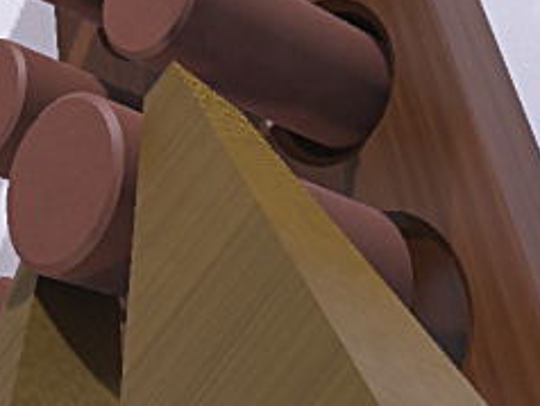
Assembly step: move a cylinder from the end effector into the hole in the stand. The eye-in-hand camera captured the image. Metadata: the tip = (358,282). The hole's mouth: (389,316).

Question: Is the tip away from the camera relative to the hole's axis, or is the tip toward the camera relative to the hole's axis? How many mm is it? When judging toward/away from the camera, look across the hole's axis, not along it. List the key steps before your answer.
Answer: Tip at (358,282), hole at (389,316)
Gap along the axis ≈ 8.1 mm
Pushed straight in, it lands at (390,293)
Its miss has a component of 3.0 px away from the camera
Scale that way ≈ 5.99 px/mm
Offset = 3.0 / 5.99 = 0.5 mm
=> Away, 0.5 mm

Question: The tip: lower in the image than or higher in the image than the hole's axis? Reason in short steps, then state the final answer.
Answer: Tip at (358,282), hole at (389,316)
Gap along the axis ≈ 8.1 mm
Pushed straight in, it lands at (390,293)
Its miss has a component of 22.2 px up in the image
Scale that way ≈ 7.86 px/mm
Offset = 22.2 / 7.86 = 2.8 mm
=> Higher
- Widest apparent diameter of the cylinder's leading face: 142 px
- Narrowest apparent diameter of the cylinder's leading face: 102 px
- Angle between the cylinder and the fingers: 60 degrees
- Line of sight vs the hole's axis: 34 degrees
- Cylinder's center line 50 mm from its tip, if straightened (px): (115,198)
